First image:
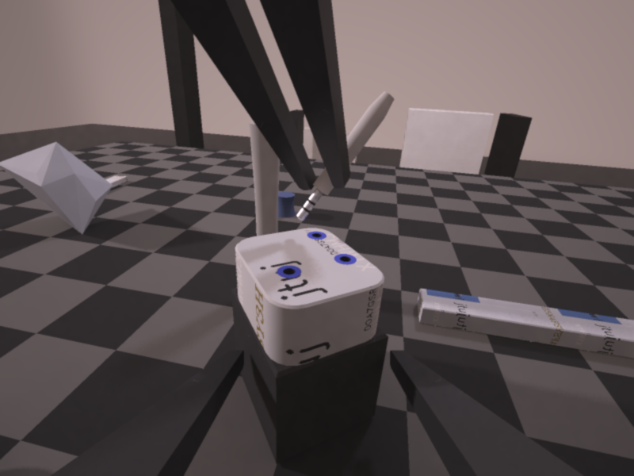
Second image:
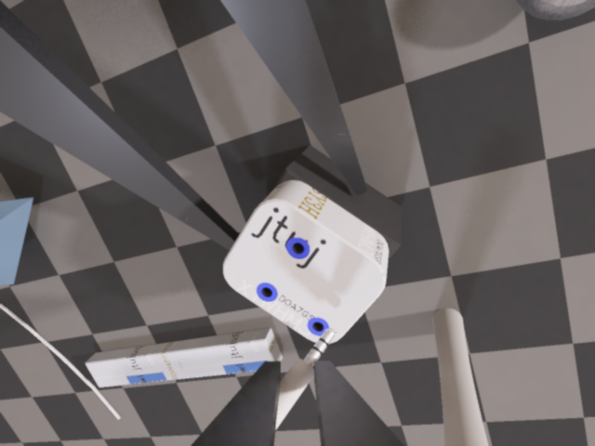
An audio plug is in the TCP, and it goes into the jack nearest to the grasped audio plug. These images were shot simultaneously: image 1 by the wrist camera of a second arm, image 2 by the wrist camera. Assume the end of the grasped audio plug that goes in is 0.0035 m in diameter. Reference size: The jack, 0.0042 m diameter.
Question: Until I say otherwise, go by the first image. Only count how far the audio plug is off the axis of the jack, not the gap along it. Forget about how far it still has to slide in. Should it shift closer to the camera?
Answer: No
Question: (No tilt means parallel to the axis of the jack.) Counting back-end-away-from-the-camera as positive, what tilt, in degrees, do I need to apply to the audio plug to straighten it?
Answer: -9 degrees
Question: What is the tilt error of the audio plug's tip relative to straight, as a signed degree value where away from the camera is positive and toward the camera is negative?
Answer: -9°
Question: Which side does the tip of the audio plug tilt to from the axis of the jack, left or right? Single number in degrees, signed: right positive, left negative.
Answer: -33
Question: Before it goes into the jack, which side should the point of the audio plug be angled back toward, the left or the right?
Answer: It should be angled back toward the right.
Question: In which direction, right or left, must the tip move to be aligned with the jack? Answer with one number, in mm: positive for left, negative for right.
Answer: -7.2
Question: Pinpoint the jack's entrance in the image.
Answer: (316, 235)
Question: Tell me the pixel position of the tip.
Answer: (299, 218)
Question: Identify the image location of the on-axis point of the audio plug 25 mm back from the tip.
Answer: (337, 166)
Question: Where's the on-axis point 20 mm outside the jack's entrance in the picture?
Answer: (319, 187)
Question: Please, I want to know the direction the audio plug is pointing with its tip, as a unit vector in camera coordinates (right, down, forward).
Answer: [-0.59, 0.78, 0.22]
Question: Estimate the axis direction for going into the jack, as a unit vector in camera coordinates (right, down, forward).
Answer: [-0.05, 0.91, 0.42]
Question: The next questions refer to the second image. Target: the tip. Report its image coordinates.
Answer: (331, 331)
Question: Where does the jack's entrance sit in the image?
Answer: (318, 326)
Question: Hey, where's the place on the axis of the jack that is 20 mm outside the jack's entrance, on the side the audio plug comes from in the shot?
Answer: (305, 366)
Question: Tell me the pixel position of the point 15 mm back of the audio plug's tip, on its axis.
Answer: (304, 368)
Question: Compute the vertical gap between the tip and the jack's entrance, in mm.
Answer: 7.4
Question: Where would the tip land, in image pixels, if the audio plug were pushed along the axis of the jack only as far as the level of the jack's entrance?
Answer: (334, 318)
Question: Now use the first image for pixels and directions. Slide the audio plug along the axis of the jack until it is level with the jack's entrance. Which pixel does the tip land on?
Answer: (298, 235)
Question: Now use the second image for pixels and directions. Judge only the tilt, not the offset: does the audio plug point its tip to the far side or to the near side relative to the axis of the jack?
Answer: near side
